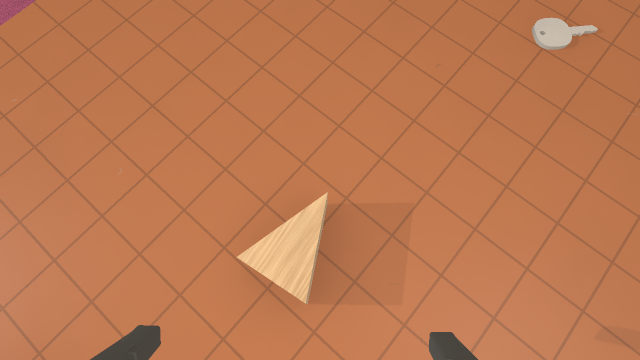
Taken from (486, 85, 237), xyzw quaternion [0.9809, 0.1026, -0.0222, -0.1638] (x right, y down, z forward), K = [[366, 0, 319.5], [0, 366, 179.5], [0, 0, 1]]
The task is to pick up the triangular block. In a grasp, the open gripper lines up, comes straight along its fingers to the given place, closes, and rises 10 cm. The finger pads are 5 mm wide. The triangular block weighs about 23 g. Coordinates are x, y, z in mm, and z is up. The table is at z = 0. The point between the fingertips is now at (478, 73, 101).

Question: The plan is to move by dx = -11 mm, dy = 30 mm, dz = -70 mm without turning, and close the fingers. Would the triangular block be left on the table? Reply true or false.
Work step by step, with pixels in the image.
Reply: Open fingertips: (214, 264) and (381, 267)
Their height above the table: 31 mm
Way in: clear.
Between the pads: nothing. They close 4 mm short of it.
Answer: true
